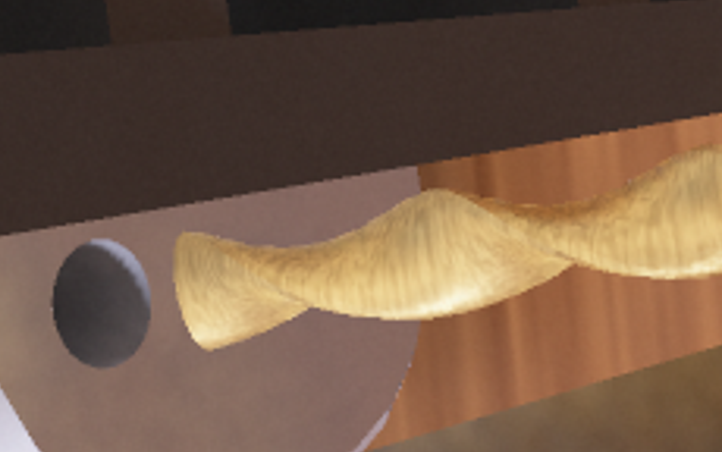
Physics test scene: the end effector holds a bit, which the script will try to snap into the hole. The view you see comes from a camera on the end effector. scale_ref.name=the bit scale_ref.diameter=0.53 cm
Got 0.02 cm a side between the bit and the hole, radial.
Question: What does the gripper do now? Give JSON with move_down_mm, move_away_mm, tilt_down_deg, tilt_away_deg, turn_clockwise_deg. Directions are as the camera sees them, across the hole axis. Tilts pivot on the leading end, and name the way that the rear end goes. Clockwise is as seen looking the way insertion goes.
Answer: {"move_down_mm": -0.1, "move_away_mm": 0.0, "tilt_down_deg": 0, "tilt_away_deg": 0, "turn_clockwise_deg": 0}
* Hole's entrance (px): (102, 303)
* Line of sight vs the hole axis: 46°

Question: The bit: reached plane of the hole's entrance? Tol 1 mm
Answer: No
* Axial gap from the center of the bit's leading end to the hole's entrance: 5.2 mm
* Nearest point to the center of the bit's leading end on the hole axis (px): (196, 289)
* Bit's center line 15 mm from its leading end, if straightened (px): (486, 245)
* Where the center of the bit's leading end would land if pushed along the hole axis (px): (103, 305)
